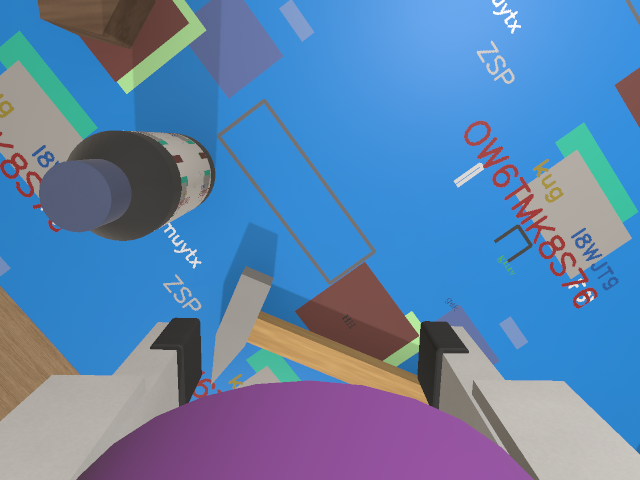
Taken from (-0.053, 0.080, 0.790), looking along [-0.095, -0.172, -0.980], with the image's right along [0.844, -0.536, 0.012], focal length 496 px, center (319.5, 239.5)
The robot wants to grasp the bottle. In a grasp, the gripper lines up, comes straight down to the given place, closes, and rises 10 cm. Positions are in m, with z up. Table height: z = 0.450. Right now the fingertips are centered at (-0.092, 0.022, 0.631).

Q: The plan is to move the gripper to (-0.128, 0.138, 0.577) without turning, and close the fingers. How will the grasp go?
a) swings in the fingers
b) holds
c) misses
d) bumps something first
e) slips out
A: c
